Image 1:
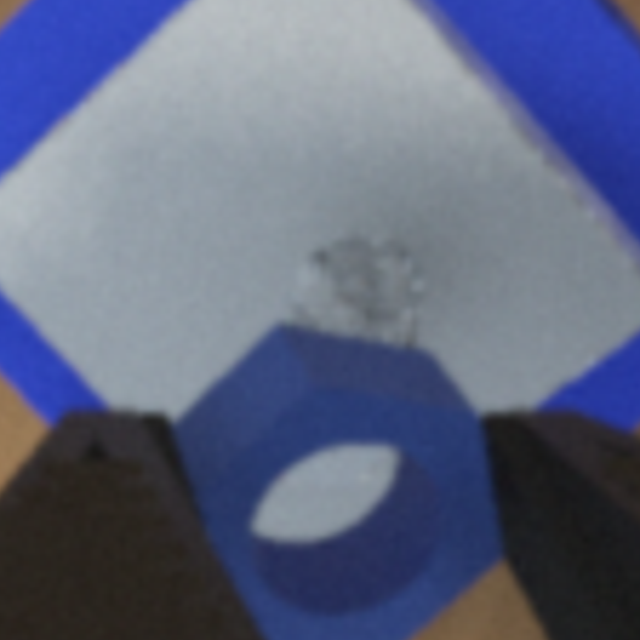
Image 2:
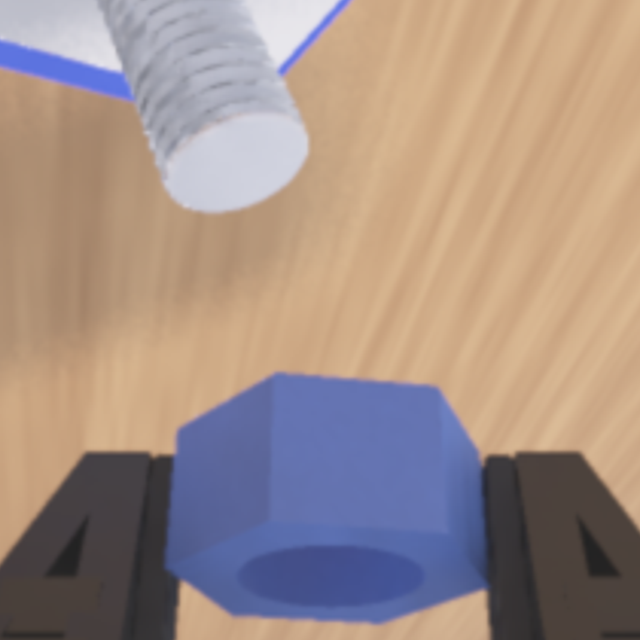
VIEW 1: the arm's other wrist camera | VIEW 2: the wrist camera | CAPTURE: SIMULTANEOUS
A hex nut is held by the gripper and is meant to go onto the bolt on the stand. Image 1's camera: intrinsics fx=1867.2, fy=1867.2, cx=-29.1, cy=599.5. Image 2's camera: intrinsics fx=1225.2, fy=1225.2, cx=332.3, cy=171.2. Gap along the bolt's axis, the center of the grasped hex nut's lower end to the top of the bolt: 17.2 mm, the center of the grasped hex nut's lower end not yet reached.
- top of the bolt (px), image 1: [322, 425]
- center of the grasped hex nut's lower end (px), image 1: [308, 461]
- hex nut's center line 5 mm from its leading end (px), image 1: [330, 502]
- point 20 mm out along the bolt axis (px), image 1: [285, 560]
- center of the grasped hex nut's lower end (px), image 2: [331, 436]
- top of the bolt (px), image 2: [239, 167]
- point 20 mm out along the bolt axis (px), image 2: [354, 441]
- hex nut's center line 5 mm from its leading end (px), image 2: [331, 517]
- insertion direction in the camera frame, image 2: [-0.36, -0.76, 0.54]
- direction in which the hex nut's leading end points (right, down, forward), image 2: [0.00, -0.80, 0.60]
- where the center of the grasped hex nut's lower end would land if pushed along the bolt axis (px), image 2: [240, 213]
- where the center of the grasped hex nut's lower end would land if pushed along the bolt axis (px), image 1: [338, 355]
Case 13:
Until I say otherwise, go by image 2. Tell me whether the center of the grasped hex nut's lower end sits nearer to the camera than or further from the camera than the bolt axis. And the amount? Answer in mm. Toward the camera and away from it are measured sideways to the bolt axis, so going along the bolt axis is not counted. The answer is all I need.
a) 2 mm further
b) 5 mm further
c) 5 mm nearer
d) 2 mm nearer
b
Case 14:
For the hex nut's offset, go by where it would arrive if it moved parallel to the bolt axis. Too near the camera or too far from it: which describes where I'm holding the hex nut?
Too far from it.
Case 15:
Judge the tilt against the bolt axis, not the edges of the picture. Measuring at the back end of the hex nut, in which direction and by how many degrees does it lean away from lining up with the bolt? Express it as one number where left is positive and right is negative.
+21°
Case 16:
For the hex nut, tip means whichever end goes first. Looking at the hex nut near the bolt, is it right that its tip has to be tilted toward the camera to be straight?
Yes
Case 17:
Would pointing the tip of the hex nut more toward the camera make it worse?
No
